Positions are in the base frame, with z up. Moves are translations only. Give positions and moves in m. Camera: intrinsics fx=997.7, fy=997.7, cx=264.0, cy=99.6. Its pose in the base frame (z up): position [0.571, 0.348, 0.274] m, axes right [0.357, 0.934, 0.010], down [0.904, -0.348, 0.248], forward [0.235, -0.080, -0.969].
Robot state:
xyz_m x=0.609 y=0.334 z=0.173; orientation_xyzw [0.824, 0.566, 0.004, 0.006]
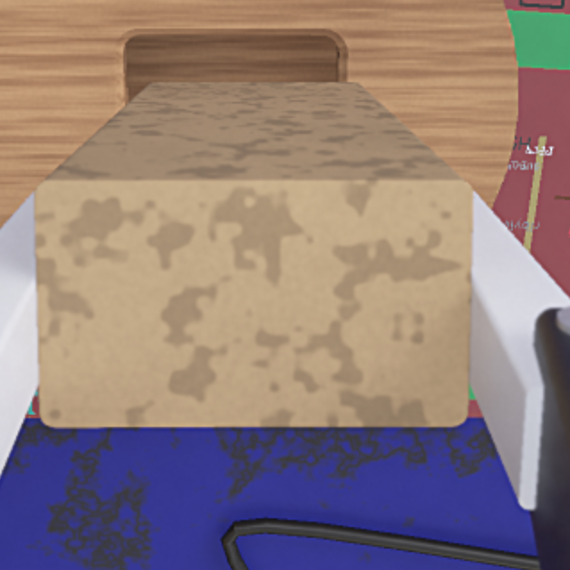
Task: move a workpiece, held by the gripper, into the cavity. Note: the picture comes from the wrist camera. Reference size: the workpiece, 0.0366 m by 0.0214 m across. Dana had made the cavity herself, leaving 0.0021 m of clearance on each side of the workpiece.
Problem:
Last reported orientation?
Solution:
[0.824, 0.566, 0.004, 0.006]

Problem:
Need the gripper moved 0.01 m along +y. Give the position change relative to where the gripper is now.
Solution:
x=0.000 y=0.010 z=0.000

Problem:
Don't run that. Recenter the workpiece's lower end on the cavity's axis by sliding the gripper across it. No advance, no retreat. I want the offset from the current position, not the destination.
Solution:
x=-0.003 y=-0.003 z=0.000
